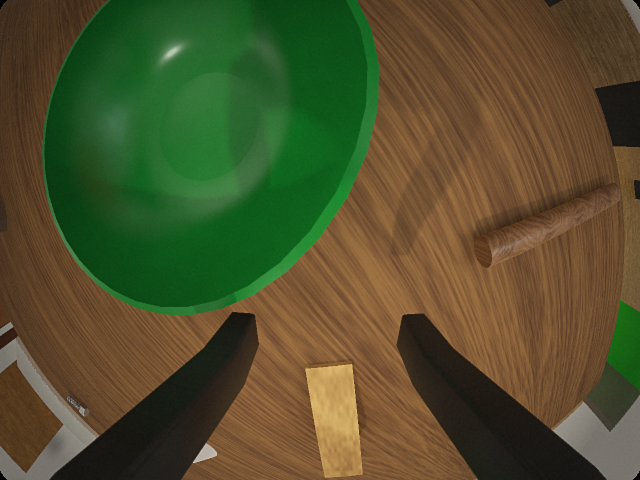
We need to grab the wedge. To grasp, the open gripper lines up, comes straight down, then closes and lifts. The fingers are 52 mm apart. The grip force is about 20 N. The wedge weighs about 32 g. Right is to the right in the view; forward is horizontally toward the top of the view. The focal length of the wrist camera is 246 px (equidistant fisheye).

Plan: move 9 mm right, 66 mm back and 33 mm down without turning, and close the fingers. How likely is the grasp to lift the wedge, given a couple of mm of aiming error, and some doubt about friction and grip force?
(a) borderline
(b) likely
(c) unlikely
b
